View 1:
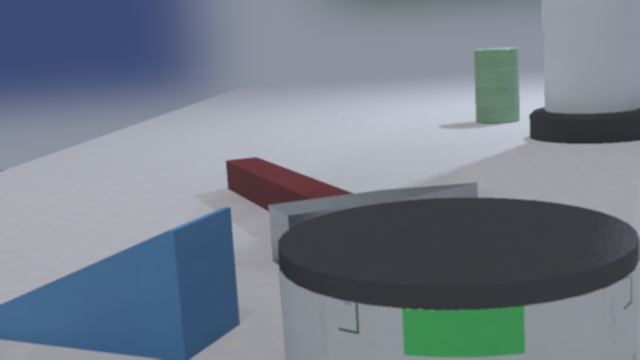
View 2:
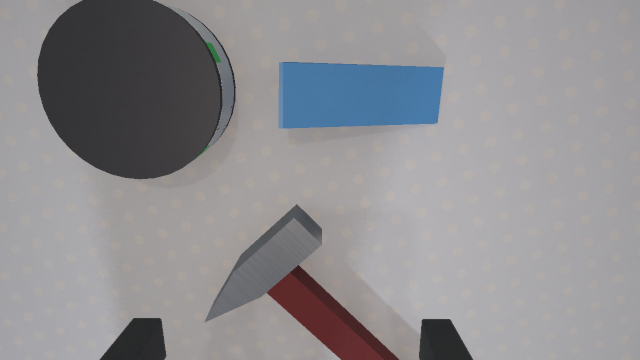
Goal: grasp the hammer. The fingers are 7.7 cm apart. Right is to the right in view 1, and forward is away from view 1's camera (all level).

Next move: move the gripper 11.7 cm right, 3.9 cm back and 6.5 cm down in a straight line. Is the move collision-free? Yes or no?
Yes
